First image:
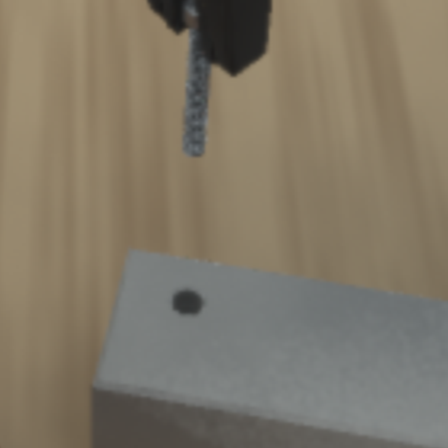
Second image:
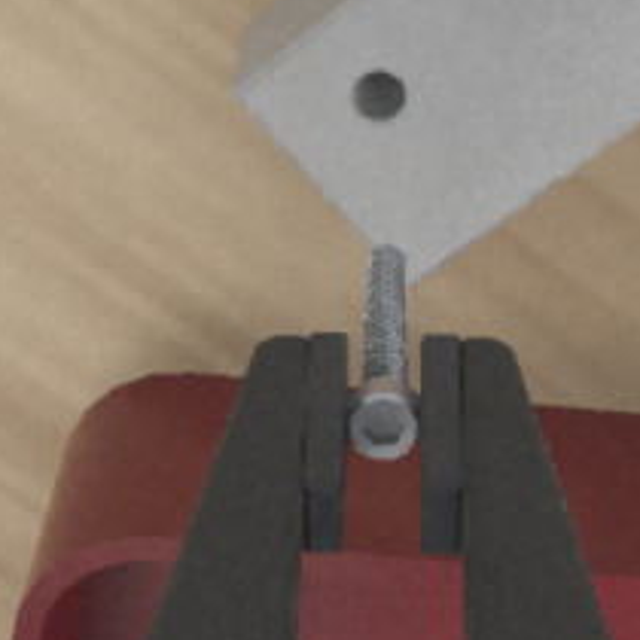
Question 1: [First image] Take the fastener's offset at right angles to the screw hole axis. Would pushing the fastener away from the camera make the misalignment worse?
No

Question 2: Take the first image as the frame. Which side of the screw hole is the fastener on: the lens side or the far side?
the lens side
